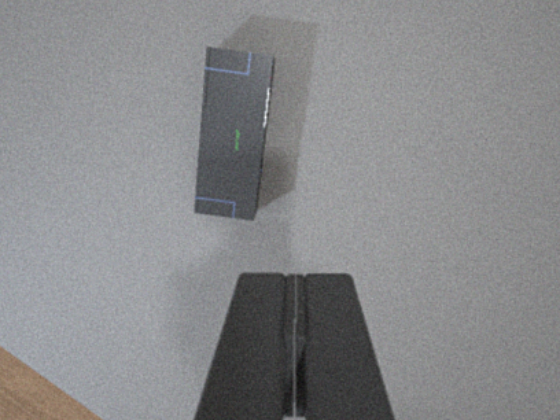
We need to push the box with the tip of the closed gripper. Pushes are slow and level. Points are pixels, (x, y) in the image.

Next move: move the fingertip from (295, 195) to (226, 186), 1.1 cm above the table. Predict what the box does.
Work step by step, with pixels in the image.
In the image, it goes mostly left.
The center of mass is at (234, 136).
The push's line passes below the center of mass.
Pushing left, below the center of mass, turns it clockwise.
Answer: It slides, and turns clockwise by about 30° (seen from above).
